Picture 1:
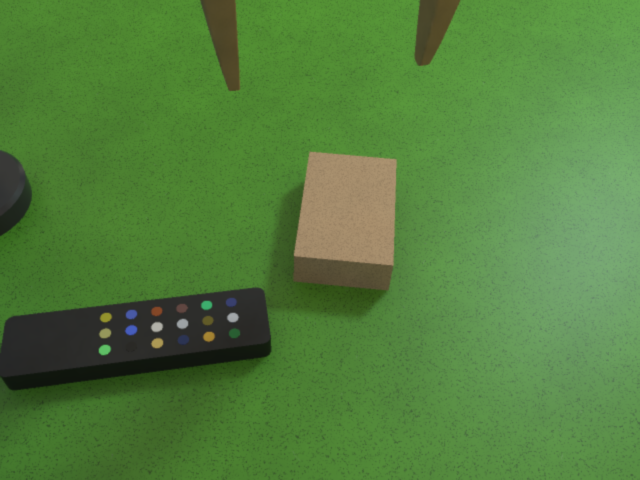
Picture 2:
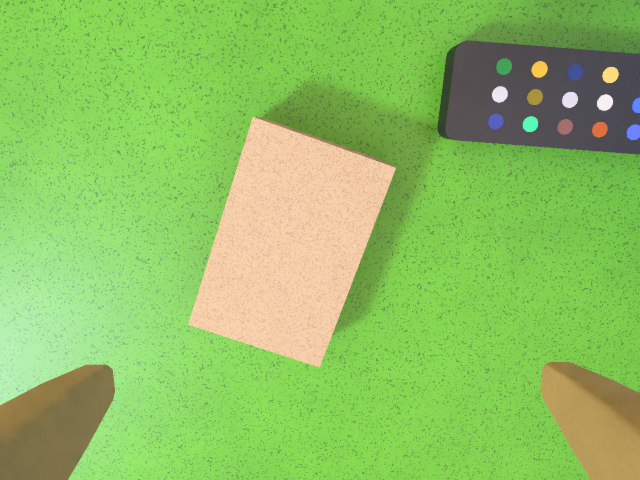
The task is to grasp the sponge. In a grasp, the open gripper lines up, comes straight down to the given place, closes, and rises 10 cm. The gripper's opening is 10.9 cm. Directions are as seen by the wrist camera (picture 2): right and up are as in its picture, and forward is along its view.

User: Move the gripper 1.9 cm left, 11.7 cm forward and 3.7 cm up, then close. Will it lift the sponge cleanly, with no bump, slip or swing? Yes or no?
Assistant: Yes
